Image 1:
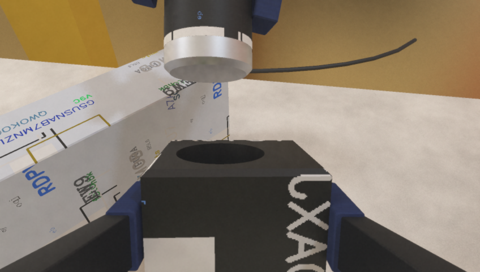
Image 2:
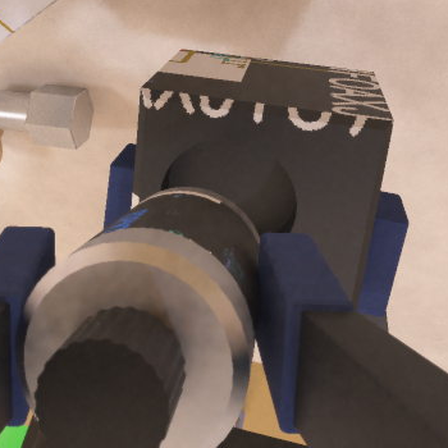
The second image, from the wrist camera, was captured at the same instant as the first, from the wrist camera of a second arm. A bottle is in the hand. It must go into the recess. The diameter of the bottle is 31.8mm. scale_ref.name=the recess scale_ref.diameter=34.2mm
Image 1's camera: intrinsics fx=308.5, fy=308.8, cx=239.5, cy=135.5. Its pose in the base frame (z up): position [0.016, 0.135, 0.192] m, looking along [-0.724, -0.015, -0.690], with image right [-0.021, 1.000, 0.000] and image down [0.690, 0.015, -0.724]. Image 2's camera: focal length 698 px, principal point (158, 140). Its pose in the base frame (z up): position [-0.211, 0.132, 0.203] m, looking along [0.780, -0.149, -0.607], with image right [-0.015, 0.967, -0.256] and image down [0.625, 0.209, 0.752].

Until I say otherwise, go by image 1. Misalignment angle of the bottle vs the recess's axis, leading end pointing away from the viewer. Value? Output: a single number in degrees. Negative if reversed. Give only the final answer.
-13.0
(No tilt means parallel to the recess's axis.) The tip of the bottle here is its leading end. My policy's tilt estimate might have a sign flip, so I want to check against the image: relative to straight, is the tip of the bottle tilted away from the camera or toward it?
The tip is tilted toward the camera.
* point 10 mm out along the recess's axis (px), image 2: (222, 220)
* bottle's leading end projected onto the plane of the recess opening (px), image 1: (209, 153)
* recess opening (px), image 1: (220, 152)
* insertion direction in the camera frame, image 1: [-0.01, 0.98, 0.18]
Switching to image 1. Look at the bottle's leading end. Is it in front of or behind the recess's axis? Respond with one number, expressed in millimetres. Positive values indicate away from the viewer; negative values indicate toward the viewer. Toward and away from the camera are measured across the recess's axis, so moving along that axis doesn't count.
-2
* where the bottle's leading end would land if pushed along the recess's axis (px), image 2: (208, 207)
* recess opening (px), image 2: (226, 204)
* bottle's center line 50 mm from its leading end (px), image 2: (138, 344)
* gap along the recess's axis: 29 mm
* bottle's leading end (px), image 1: (208, 74)
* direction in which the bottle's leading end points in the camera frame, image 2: [0.19, -0.07, 0.98]
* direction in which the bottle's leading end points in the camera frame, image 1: [0.00, 1.00, -0.04]
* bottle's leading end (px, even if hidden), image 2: (189, 260)
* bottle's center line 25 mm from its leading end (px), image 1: (208, 7)
